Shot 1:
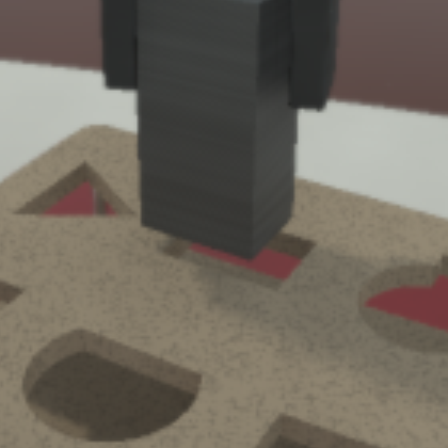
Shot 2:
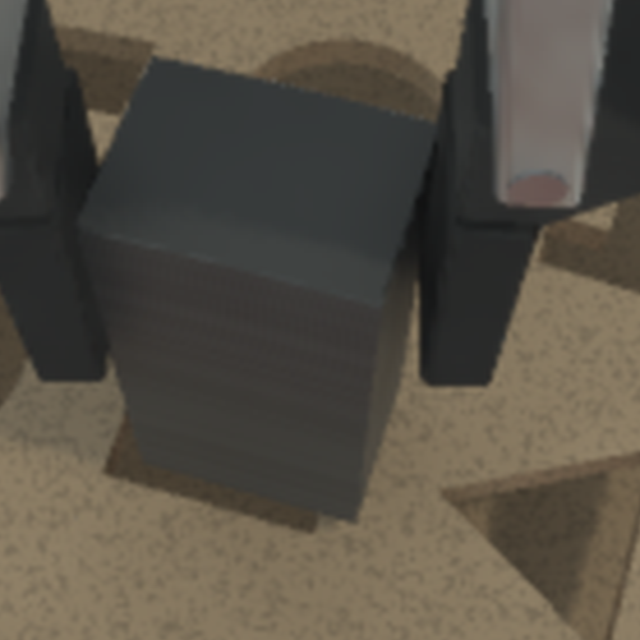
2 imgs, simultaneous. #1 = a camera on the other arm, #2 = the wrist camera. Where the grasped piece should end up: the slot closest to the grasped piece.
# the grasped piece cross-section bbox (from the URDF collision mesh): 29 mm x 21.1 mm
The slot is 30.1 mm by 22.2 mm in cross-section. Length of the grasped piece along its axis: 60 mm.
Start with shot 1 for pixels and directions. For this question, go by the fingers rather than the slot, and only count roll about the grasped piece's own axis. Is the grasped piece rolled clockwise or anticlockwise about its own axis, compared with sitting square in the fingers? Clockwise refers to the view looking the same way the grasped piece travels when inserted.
clockwise

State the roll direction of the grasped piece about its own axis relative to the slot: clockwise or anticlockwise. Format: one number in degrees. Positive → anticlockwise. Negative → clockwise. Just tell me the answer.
0

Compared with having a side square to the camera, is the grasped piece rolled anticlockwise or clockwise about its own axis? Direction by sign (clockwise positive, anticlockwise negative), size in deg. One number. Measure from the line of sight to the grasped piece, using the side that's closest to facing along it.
29

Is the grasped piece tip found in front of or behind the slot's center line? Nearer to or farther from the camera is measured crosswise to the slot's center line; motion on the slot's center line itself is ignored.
behind

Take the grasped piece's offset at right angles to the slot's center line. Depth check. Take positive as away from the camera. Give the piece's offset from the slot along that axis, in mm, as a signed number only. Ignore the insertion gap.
+2

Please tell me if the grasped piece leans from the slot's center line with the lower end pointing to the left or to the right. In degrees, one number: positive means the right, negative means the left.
0

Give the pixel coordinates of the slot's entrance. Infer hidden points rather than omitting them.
(240,247)

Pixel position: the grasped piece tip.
(217,222)

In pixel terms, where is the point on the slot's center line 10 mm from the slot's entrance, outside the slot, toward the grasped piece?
(240,211)

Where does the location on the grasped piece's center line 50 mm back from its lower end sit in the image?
(219,20)

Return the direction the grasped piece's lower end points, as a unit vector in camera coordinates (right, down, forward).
[-0.03, 0.86, 0.51]

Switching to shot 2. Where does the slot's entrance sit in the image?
(232,430)

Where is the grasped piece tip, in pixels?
(273,422)

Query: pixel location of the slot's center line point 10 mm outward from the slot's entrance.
(228,401)

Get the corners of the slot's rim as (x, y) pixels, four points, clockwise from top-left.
(155,333), (361,390), (313,535), (101,474)

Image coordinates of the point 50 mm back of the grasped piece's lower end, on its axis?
(263,223)

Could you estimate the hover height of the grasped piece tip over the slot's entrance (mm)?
6 mm

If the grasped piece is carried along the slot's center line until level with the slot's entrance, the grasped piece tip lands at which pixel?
(273,438)

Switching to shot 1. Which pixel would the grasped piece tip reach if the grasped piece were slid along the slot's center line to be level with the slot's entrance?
(217,242)
